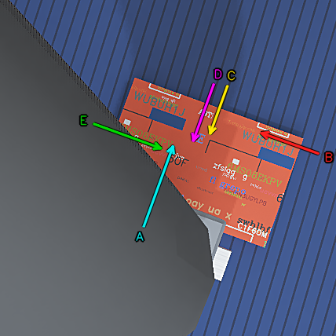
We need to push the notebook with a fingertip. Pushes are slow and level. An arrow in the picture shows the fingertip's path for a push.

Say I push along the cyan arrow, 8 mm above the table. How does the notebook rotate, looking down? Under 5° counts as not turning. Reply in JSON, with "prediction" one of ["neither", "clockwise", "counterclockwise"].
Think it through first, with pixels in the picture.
The push goes from (143, 226) to (172, 146).
In the picture, it goes mostly up.
The center of mass is at (198, 162).
The push's line passes left of the center of mass.
Pushing up, left of the center of mass, turns it clockwise.
Answer: {"prediction": "clockwise"}
